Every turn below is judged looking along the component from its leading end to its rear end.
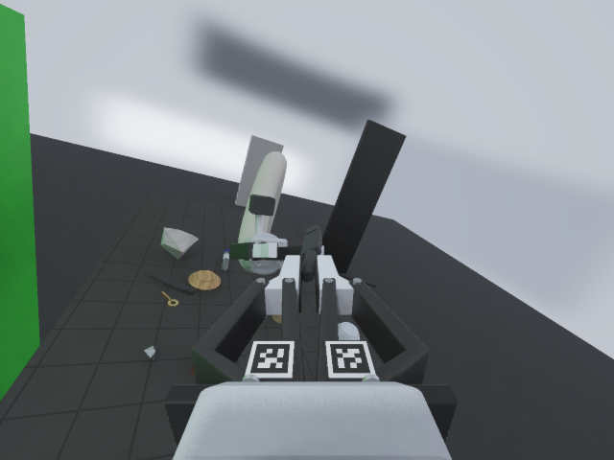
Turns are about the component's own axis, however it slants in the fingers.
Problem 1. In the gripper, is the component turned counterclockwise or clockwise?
clockwise

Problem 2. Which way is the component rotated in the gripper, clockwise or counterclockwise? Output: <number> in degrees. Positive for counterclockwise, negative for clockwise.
-28

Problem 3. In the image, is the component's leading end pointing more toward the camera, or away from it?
away
